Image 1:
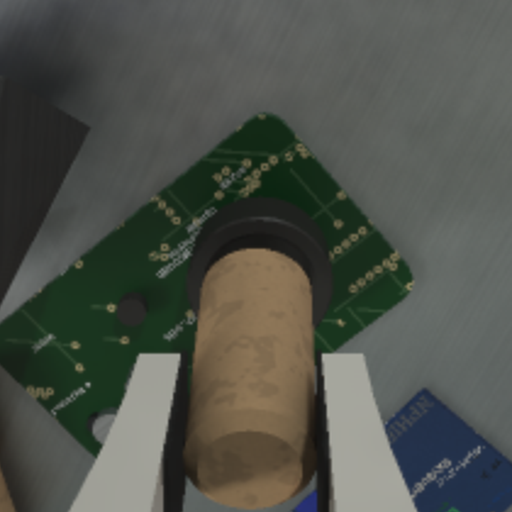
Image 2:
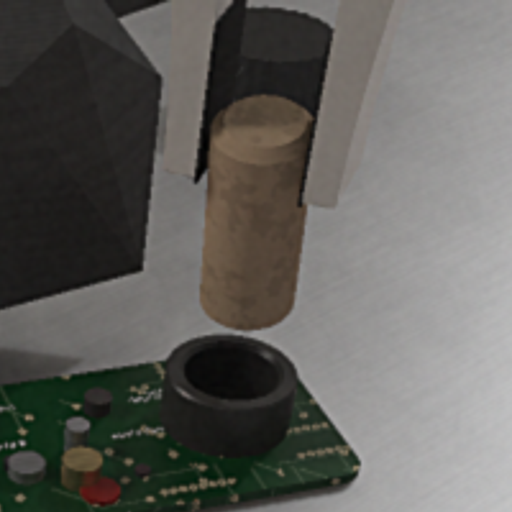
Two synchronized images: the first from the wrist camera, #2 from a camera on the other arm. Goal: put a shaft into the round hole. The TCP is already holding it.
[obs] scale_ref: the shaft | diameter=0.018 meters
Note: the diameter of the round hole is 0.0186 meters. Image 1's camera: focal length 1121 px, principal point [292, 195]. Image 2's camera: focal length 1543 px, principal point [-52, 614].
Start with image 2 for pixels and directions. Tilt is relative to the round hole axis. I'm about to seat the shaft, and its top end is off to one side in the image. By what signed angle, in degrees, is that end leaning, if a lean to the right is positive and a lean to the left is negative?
-3°
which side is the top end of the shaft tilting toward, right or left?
left
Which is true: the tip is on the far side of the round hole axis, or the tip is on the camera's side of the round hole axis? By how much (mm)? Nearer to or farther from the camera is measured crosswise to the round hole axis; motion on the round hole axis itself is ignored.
4.8 mm to the far side
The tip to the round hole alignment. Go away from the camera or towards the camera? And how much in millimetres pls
4.8 mm towards
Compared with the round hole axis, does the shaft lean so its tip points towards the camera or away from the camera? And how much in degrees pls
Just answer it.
12 degrees away
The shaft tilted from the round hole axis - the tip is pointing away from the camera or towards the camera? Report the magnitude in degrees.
12 degrees away
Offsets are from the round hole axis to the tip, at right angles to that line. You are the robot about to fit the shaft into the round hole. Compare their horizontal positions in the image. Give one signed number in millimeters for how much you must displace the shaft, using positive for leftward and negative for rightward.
+0.7 mm
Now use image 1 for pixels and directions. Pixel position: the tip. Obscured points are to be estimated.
[256, 287]
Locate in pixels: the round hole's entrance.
[259, 287]
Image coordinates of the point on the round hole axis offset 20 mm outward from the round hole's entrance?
[257, 335]
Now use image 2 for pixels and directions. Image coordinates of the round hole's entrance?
[231, 370]
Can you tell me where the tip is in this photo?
[246, 305]
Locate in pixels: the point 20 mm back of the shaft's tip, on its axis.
[254, 223]
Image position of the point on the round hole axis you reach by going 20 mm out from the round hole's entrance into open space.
[246, 280]
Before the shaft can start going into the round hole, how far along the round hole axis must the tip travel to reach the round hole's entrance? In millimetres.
11.8 mm
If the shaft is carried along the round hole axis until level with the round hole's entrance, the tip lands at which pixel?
[237, 356]
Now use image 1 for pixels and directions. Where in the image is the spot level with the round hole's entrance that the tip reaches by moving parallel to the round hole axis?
[257, 261]
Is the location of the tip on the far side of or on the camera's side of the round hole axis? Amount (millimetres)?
4.8 mm to the camera's side
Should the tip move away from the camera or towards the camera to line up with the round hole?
Away
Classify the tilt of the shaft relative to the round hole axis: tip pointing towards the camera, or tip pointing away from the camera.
Towards
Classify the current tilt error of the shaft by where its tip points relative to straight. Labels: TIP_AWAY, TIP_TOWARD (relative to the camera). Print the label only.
TIP_TOWARD
